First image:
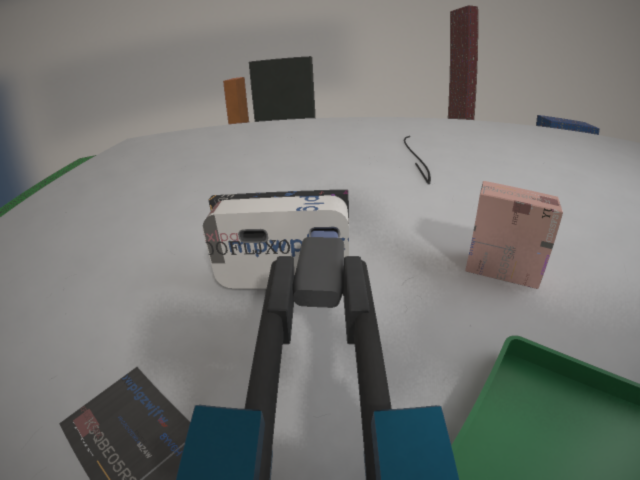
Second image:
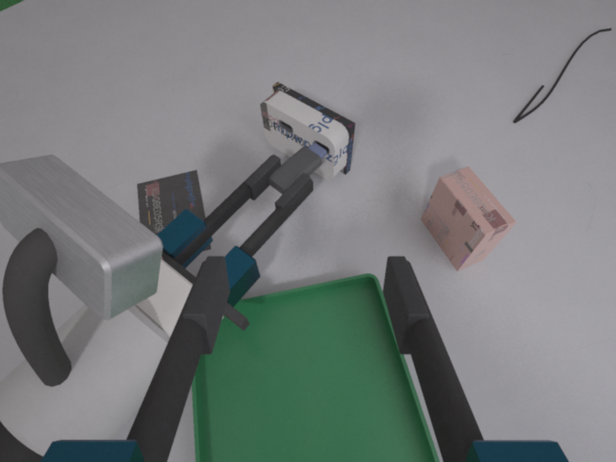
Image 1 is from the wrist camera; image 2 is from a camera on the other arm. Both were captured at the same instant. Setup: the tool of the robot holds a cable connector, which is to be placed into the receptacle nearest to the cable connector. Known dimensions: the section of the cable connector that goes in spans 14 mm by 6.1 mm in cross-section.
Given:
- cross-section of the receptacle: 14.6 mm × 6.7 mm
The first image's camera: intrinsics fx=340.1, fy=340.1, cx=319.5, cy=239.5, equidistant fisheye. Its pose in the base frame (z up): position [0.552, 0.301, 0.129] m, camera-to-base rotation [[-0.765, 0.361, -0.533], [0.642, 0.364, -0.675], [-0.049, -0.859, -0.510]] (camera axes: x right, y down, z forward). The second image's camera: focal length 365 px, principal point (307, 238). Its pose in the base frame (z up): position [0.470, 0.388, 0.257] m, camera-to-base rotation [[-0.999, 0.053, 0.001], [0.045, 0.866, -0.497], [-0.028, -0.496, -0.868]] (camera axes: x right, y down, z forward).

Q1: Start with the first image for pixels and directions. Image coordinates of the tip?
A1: (324, 236)
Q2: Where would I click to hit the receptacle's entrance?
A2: (324, 234)
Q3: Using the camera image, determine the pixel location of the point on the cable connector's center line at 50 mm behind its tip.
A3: (316, 298)
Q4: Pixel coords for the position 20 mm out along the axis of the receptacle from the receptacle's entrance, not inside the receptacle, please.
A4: (323, 255)
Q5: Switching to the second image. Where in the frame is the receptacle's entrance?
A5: (321, 147)
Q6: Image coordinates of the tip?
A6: (320, 148)
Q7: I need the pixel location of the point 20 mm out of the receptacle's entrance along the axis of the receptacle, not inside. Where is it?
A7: (305, 162)
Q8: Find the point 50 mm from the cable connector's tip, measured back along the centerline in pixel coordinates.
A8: (276, 186)
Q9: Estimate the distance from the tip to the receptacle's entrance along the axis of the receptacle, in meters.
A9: 0.0019 m
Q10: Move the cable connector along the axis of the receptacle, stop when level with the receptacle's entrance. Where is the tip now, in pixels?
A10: (321, 147)
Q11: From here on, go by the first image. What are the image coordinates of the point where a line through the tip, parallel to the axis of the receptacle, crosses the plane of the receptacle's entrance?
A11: (324, 234)
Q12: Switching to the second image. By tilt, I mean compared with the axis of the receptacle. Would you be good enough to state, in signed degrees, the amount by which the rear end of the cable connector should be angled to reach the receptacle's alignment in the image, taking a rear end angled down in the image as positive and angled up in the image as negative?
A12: +2°
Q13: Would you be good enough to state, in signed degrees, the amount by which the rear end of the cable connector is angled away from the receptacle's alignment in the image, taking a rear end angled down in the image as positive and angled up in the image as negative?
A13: -2°
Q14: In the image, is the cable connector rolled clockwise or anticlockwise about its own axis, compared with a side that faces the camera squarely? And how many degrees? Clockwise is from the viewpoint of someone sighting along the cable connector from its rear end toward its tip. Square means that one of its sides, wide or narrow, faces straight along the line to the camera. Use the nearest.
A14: anticlockwise, 29°
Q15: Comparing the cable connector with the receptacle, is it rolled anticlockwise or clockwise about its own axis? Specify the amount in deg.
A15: clockwise, 3°
